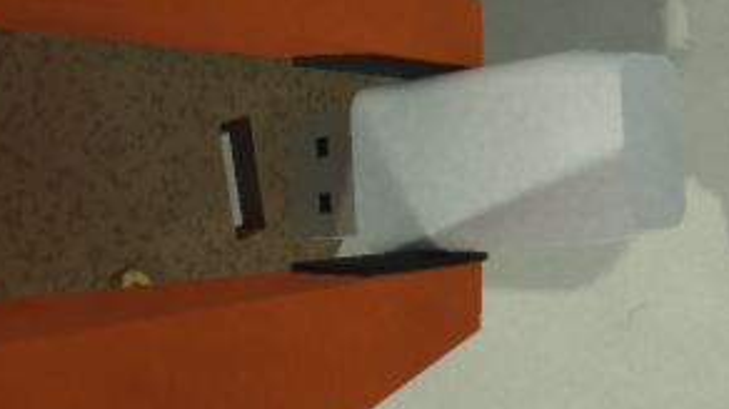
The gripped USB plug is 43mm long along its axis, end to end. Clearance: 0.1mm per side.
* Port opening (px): (243, 178)
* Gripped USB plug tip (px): (306, 178)
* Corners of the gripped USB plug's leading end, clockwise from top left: (284, 118), (321, 119), (327, 238), (290, 240)
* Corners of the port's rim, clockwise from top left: (218, 123), (249, 114), (266, 229), (236, 242)
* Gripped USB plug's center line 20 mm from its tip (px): (445, 163)
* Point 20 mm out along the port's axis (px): (409, 179)
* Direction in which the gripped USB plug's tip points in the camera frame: [-0.73, 0.08, 0.68]
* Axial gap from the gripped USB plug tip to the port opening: 7.9 mm
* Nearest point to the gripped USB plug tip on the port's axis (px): (305, 178)
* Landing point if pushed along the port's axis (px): (243, 178)
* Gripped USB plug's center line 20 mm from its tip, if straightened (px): (483, 180)

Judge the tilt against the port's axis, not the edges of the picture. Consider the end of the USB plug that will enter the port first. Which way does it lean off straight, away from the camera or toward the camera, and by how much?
Away from the camera, 16°

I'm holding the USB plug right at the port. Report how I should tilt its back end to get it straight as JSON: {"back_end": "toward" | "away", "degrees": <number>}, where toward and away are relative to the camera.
{"back_end": "away", "degrees": 16}

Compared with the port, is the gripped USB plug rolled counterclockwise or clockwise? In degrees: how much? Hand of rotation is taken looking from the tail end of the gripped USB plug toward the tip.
13° clockwise

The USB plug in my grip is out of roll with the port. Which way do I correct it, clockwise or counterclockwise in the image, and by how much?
Counterclockwise, by 13°.

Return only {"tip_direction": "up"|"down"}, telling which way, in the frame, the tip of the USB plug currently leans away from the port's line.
{"tip_direction": "down"}

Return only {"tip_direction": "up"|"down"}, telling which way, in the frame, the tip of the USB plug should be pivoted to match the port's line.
{"tip_direction": "up"}
